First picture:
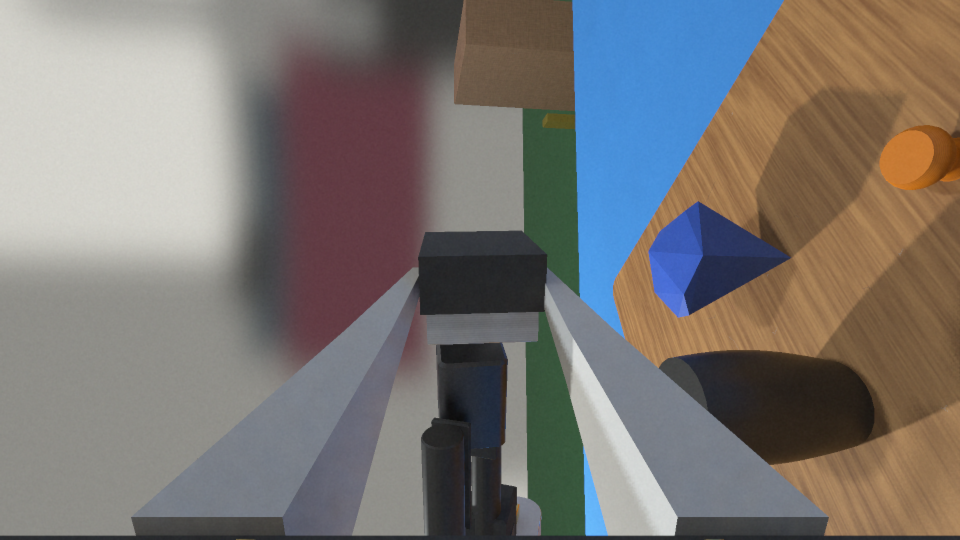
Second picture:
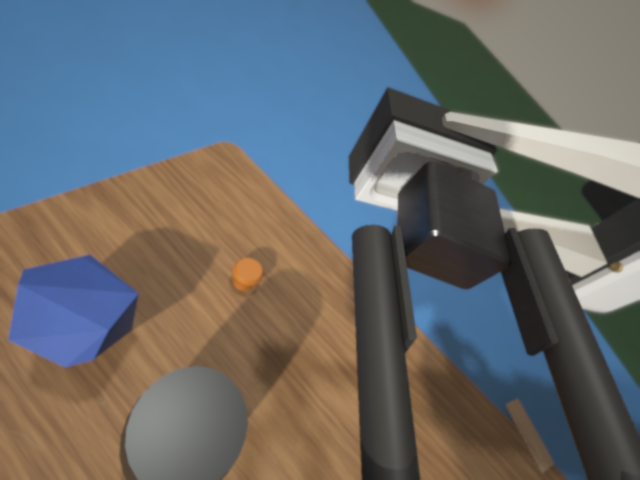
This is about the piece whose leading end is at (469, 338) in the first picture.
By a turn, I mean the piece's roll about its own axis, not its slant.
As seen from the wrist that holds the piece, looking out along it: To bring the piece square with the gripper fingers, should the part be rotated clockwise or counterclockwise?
Counterclockwise
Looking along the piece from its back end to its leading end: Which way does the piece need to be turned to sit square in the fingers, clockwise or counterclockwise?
Counterclockwise
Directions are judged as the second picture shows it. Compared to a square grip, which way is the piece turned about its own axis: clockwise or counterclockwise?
Clockwise
